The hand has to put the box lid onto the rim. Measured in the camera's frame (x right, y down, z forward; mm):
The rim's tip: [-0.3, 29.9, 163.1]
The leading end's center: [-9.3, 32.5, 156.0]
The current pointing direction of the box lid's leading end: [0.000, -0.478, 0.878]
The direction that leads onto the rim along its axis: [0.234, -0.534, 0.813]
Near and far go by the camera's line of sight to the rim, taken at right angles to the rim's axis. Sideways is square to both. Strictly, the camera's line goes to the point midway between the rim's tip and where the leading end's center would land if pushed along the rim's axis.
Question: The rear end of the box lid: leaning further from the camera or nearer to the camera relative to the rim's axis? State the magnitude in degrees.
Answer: 8.3° nearer
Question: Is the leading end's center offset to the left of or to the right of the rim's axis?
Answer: Left
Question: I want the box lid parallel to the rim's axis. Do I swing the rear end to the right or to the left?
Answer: Left
